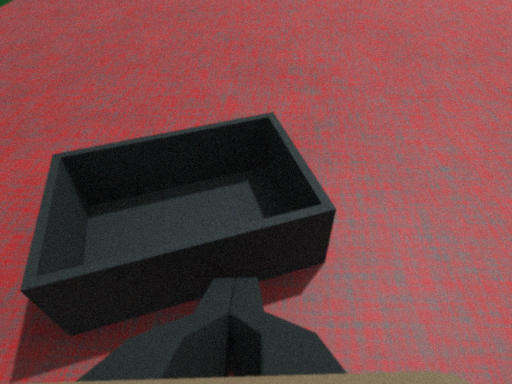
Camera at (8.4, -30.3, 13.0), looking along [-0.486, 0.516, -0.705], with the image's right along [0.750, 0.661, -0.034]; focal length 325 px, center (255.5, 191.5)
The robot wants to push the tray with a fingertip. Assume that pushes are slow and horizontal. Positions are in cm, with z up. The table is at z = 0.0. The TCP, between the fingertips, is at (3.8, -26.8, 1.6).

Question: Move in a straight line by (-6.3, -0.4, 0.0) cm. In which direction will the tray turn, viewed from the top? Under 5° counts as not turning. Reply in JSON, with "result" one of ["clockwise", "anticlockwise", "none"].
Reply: {"result": "clockwise"}

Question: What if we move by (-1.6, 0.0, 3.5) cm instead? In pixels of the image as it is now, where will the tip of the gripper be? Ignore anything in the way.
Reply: (192, 219)

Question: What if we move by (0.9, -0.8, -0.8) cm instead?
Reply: (242, 342)

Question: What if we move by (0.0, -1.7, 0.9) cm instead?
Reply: (199, 324)
